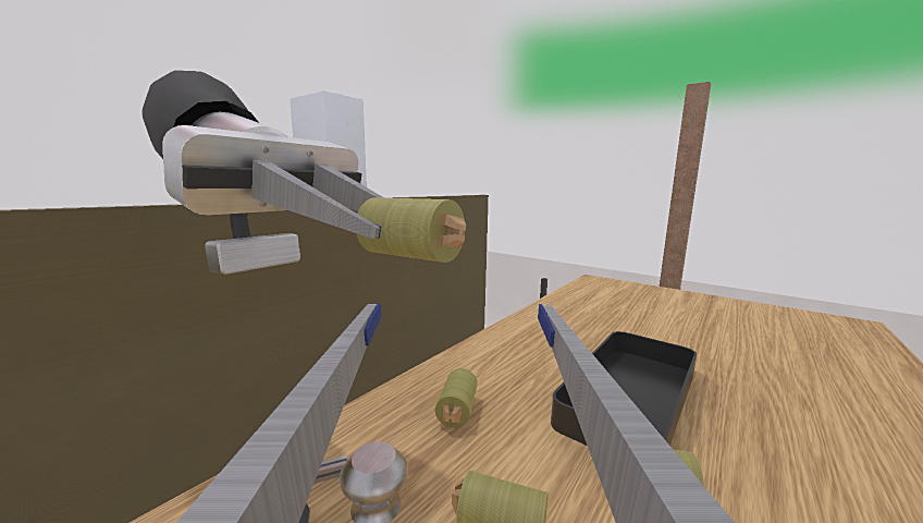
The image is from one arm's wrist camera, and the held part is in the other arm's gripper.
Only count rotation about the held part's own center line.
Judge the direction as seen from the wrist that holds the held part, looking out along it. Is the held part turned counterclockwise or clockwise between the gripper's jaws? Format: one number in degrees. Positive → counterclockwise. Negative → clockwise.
+12

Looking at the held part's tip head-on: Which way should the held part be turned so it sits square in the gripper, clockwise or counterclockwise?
Counterclockwise

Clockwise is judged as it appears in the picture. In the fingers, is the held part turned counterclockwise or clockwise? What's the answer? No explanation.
Clockwise
